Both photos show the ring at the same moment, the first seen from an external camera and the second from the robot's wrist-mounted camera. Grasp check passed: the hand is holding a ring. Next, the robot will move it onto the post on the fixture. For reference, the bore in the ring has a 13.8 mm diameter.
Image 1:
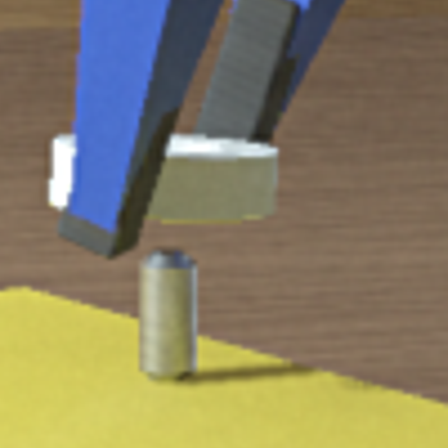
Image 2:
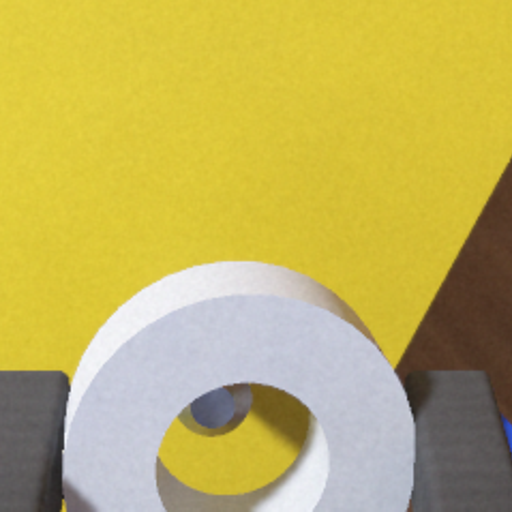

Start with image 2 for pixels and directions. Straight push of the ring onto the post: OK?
No. Tilt the ring's back end 4.2° left, pivoting on its leading end. Then guide it straight on.
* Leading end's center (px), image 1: [163, 207]
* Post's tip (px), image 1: [168, 251]
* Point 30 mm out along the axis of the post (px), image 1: [169, 13]
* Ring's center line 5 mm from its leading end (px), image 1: [165, 168]
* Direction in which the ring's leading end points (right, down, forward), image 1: [-0.05, 1.00, 0.07]
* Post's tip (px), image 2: [212, 407]
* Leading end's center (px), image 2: [231, 418]
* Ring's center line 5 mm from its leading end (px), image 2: [238, 448]
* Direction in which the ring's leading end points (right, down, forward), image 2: [-0.13, -0.10, 0.99]
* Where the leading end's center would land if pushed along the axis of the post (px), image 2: [228, 391]
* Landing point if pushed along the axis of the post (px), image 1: [163, 248]
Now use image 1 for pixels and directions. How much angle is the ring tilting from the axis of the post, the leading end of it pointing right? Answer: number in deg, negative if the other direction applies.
-2.3
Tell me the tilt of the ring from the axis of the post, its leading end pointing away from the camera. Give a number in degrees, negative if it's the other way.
-3.6
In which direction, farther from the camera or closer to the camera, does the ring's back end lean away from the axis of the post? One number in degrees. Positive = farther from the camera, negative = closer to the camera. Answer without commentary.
3.6
